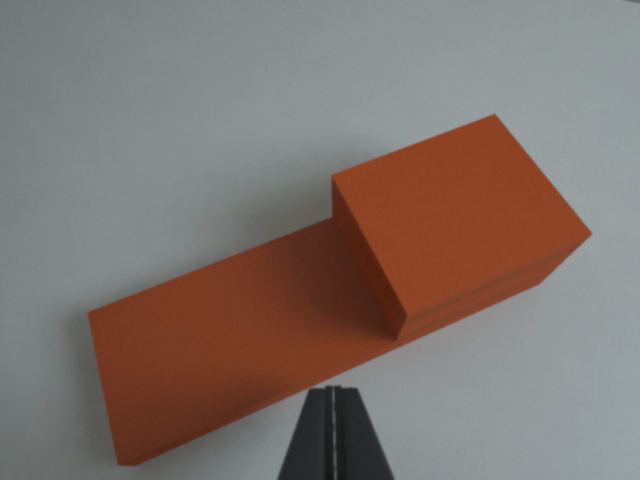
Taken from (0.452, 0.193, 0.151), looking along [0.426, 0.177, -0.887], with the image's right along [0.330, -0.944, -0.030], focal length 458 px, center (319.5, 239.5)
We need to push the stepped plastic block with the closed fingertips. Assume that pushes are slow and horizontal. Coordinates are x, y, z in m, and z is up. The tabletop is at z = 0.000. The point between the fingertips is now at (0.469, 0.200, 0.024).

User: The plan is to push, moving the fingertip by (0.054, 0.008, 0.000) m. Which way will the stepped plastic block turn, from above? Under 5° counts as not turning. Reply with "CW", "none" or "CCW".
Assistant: none
